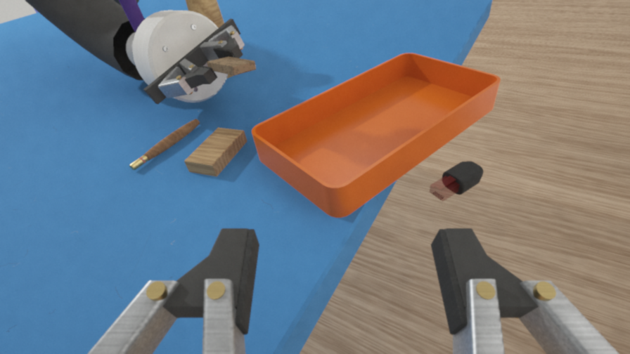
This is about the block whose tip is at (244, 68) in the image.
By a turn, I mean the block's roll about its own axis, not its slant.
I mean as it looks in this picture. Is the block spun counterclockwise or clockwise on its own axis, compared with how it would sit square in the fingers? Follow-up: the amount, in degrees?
24 degrees clockwise
